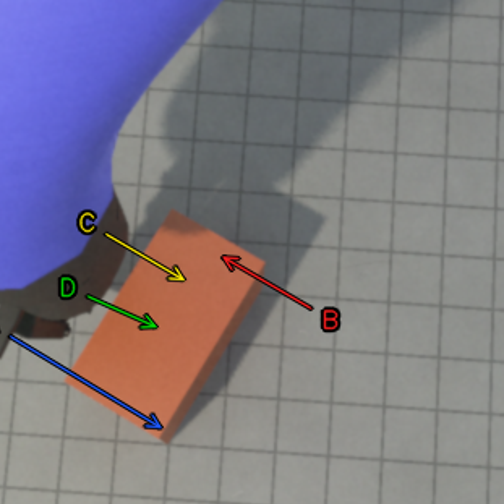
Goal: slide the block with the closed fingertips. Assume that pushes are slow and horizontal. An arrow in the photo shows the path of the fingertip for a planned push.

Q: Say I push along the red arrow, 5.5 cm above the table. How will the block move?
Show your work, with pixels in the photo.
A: The push goes from (310, 308) to (224, 257).
In the photo, it goes mostly left.
The center of mass is at (169, 331). Projected to the push's height, it's at (166, 322).
The push's line passes above the center of mass.
Pushing left, above the center of mass, turns it counterclockwise.
Answer: It slides, and turns counterclockwise by about 20° (seen from above).
